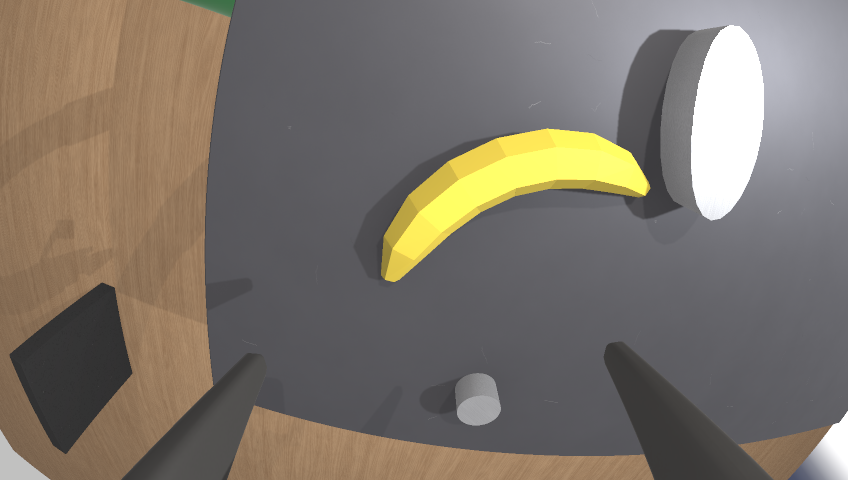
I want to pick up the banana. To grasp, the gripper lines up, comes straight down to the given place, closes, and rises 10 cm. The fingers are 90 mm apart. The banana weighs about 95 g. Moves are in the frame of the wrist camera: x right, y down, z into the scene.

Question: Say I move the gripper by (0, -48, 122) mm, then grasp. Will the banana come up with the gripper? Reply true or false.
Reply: true

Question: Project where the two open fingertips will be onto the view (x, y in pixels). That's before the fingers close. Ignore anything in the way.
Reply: (349, 213) and (507, 207)

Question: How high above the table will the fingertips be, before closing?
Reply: 6 mm

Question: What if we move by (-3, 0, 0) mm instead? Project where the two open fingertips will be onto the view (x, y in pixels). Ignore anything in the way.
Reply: (255, 361) and (594, 352)

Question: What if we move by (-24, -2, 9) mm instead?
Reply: (207, 341) and (510, 342)

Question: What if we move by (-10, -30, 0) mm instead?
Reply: (227, 250) and (575, 239)

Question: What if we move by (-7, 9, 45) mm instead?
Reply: (297, 348) and (533, 343)

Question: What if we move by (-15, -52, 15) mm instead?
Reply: (238, 178) and (537, 163)

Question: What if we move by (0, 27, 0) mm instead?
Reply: (276, 449) and (593, 440)

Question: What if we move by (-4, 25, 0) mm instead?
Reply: (261, 440) and (580, 435)

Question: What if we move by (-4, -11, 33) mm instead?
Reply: (289, 301) and (552, 294)
